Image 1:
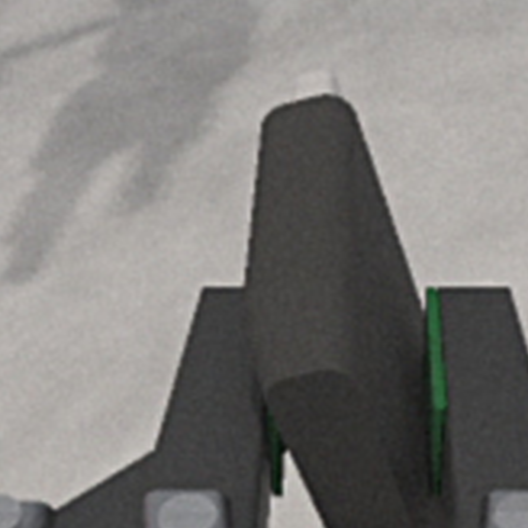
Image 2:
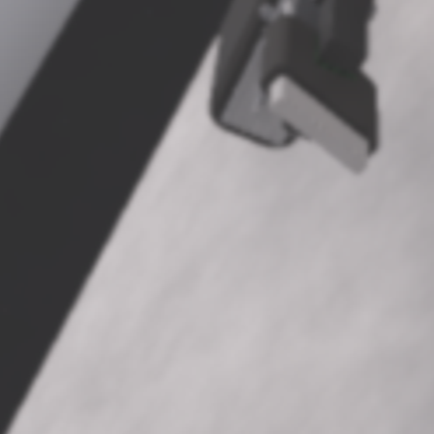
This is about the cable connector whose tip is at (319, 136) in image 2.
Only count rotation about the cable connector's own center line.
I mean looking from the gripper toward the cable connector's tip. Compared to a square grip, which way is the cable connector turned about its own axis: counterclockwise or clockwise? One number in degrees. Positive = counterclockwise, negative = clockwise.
17
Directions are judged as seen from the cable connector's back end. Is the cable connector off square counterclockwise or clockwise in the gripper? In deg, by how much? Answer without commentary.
counterclockwise, 17 degrees
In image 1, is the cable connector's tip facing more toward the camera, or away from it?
away
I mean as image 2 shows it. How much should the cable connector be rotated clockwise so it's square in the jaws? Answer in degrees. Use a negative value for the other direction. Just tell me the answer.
-17
